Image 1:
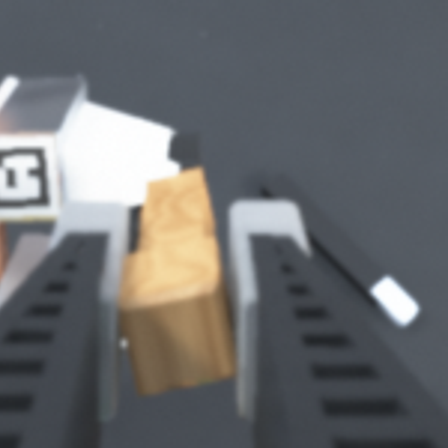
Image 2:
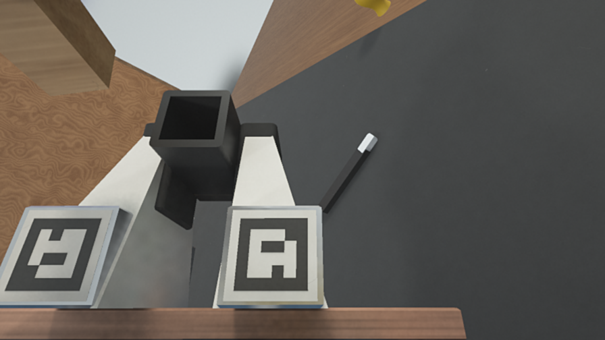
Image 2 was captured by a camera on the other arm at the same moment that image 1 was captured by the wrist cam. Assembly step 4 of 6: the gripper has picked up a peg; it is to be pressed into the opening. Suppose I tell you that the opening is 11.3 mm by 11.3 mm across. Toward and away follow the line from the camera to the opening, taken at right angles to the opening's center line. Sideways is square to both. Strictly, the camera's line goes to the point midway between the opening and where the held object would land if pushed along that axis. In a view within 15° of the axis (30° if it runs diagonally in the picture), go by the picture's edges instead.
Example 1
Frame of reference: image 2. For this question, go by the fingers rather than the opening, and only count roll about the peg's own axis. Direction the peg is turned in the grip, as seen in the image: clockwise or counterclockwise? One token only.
counterclockwise

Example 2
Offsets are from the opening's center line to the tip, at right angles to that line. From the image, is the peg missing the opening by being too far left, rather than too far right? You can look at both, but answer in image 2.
Yes

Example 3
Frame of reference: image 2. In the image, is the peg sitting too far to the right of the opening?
No

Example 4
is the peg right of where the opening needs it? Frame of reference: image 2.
no

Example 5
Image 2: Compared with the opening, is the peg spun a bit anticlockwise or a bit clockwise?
anticlockwise

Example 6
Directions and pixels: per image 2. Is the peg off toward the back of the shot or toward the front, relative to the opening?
Toward the back

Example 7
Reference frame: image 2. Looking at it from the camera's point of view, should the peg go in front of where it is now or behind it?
front

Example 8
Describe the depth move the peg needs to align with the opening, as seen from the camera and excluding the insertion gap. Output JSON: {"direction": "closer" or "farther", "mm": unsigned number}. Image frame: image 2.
{"direction": "closer", "mm": 12}
